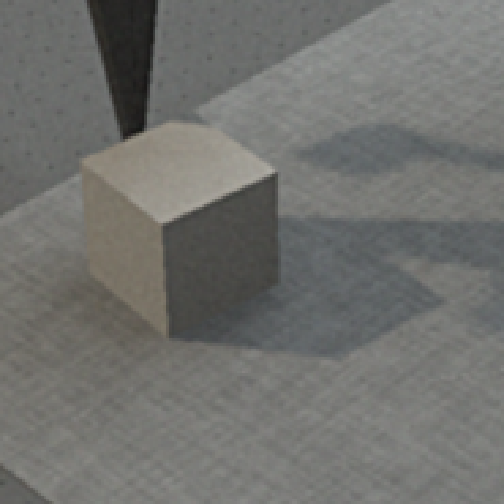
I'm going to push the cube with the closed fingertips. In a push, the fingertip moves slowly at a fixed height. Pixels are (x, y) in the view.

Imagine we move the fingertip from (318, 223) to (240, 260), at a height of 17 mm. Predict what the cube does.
It slides, and turns clockwise by about 25° (seen from above).
